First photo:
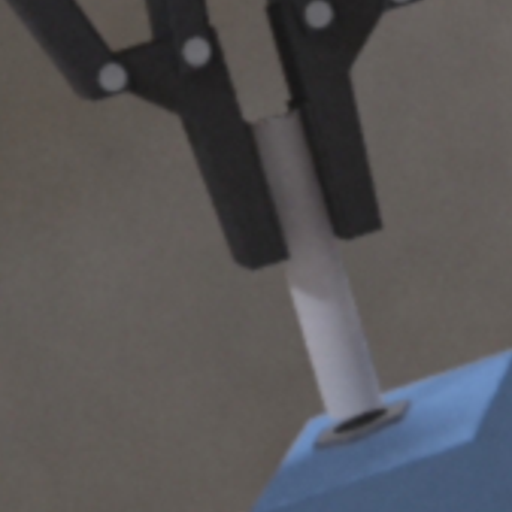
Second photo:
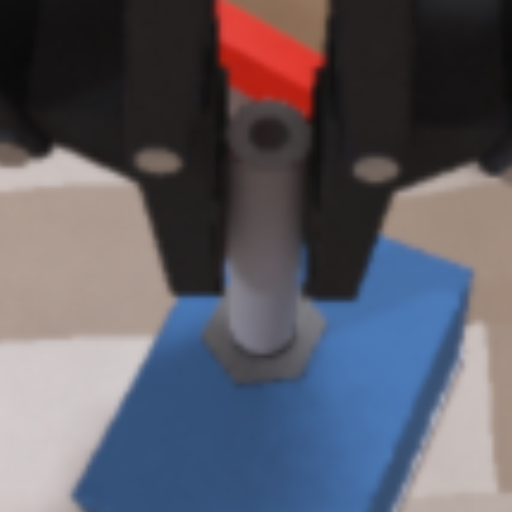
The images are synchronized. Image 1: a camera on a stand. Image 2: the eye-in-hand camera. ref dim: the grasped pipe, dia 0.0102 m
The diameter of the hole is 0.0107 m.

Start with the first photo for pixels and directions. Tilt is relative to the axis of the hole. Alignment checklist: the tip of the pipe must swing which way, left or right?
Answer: right
